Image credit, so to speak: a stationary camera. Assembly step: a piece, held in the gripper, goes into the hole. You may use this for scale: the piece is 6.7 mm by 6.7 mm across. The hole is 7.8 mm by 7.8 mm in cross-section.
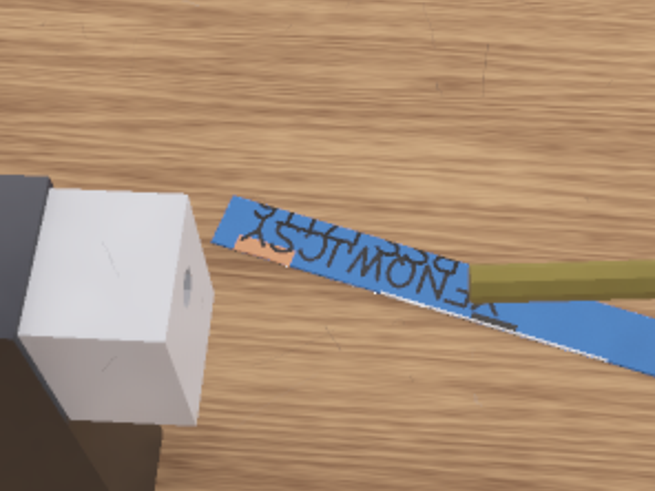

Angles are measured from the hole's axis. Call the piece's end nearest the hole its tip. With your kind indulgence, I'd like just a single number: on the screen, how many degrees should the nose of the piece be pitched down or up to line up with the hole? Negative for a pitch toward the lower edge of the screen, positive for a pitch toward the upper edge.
+4°
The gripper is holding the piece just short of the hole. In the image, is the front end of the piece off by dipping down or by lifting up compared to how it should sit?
down
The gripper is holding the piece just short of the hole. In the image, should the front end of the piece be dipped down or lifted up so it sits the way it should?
up
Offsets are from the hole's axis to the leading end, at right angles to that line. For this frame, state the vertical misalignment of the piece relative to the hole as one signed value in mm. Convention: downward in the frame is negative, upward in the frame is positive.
+3.2 mm
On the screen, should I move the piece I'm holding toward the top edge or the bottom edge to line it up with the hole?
bottom
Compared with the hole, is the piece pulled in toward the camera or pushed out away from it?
Pulled in
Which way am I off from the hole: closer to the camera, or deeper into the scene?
Closer to the camera.
